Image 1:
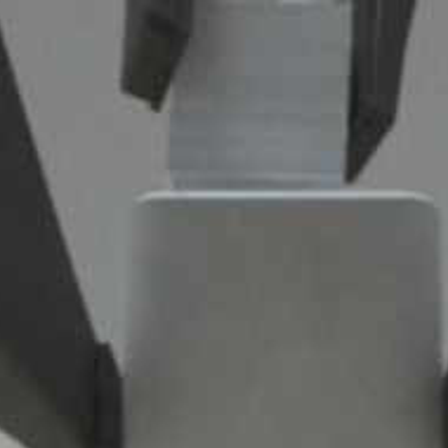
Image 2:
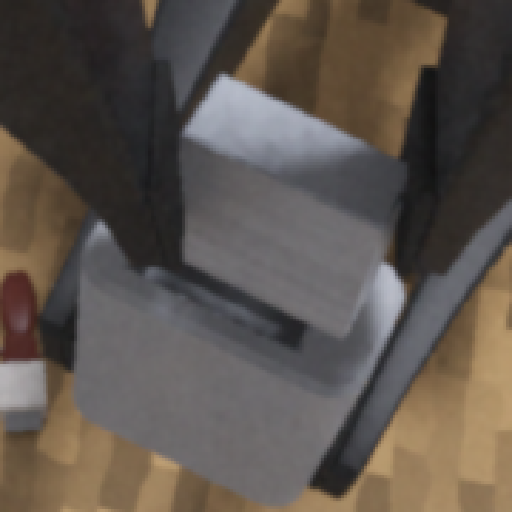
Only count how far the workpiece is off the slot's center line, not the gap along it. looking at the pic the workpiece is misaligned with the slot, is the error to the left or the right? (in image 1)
to the left
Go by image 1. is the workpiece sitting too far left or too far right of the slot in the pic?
too far left
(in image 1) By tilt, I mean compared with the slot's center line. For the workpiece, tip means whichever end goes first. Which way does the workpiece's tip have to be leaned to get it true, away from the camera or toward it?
Away
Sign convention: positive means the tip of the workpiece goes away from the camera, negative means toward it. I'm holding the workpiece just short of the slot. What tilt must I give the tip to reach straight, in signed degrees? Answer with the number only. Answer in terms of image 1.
2
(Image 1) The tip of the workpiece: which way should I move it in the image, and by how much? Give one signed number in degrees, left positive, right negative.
-3°
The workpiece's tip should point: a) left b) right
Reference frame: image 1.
b
